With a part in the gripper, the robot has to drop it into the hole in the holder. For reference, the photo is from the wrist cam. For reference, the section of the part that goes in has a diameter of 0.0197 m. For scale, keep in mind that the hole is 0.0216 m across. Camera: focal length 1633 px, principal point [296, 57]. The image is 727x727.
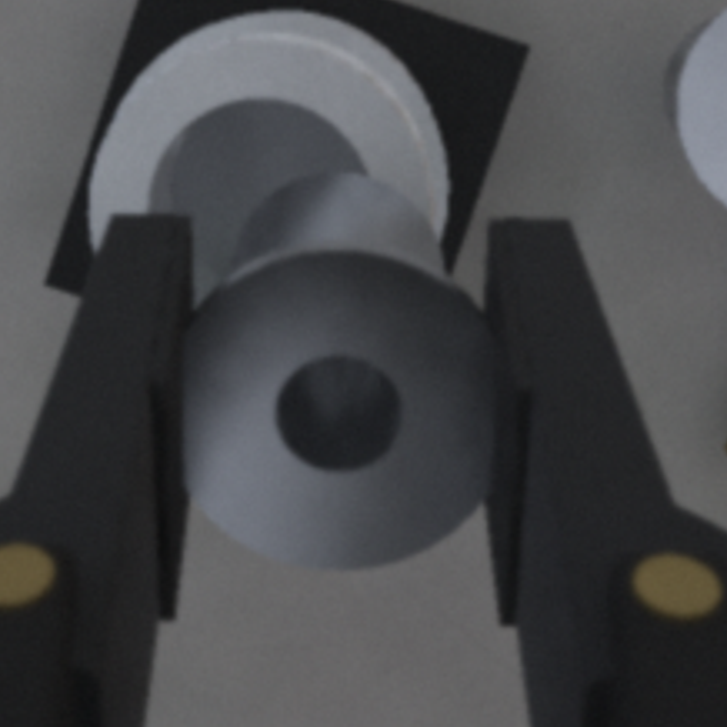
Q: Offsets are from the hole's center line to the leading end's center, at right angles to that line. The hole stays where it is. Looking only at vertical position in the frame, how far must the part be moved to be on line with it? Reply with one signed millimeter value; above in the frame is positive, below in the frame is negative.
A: +5.4 mm
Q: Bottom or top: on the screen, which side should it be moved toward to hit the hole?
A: top
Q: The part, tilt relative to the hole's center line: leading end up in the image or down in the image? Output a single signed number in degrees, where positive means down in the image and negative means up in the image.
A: -12
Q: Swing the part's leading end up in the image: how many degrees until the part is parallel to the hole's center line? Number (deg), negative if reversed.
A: -12
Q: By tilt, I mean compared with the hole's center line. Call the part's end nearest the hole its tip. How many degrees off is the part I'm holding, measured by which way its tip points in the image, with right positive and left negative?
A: -2°
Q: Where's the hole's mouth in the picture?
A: [260, 211]
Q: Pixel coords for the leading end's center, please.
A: [337, 272]
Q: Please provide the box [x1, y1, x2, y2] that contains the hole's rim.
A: [147, 98, 374, 324]
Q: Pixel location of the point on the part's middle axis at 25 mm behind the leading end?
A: [338, 391]
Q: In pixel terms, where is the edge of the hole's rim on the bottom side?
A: [260, 324]
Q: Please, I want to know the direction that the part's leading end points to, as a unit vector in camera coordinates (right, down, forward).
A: [0.02, -0.24, 0.97]
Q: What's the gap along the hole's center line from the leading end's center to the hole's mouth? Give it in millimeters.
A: Hard to tell from nearly end-on: roughly 0 to 6 mm. A look from the side would settle it.
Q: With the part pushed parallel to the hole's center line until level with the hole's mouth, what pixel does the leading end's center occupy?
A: [337, 268]
